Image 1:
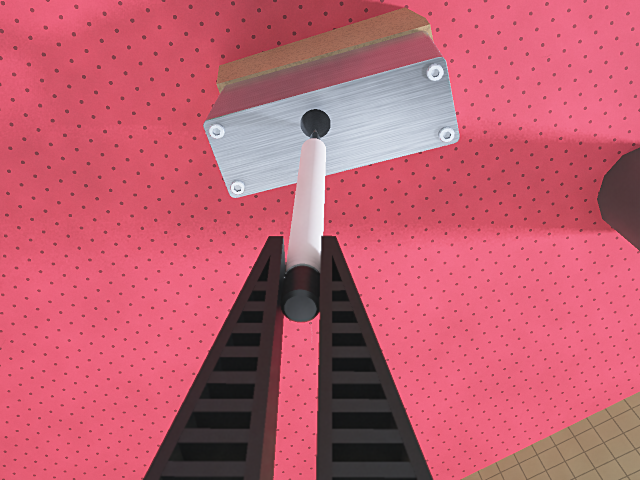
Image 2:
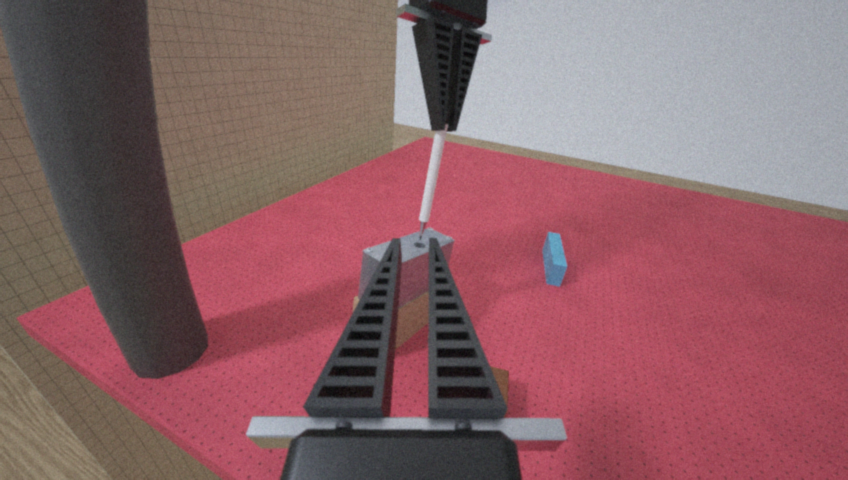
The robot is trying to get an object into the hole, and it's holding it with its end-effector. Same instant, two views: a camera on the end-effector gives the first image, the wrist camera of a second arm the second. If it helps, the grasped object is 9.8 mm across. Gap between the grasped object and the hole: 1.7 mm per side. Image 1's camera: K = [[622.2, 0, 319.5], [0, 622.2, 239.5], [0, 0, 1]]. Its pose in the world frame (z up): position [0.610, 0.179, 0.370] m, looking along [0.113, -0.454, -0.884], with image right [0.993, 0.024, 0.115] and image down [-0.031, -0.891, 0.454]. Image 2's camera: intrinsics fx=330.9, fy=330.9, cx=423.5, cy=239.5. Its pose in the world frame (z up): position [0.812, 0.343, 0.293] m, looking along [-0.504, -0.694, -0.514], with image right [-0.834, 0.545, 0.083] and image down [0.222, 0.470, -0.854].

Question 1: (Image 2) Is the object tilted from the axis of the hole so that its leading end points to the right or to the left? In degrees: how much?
0°
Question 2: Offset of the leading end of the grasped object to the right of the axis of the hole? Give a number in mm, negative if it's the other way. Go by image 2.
-1
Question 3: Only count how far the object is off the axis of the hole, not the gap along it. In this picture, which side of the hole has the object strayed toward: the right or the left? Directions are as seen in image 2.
It has strayed toward the left.
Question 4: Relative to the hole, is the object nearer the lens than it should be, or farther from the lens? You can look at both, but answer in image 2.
Farther
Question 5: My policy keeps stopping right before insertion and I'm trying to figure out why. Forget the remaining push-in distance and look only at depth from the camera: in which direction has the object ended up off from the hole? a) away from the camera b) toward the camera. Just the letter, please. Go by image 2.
a
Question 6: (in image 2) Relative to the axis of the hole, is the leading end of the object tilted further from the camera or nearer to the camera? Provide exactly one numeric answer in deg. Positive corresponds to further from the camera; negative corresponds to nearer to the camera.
0
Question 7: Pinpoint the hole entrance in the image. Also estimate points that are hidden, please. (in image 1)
[315, 123]
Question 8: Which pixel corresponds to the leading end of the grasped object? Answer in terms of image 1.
[315, 130]
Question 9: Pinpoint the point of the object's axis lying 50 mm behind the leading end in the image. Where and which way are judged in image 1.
[311, 176]
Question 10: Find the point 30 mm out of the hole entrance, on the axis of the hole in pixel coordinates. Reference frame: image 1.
[313, 148]
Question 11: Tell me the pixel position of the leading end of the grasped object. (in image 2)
[420, 240]
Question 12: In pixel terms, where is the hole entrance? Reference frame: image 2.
[419, 245]
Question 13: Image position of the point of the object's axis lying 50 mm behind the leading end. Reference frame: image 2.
[428, 195]
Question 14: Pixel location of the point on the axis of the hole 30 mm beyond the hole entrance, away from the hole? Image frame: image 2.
[424, 219]
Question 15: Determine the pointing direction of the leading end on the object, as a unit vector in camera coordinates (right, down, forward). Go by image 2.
[-0.18, 0.89, 0.42]
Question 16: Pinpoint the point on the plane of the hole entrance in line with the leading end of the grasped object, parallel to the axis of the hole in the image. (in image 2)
[419, 244]
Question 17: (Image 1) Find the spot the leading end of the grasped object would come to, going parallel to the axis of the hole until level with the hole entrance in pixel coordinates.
[315, 126]
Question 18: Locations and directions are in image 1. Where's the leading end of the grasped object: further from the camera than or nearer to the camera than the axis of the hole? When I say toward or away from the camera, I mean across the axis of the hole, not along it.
Further
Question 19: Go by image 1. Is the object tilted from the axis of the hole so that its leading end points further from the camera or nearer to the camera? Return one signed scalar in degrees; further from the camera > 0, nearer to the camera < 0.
0
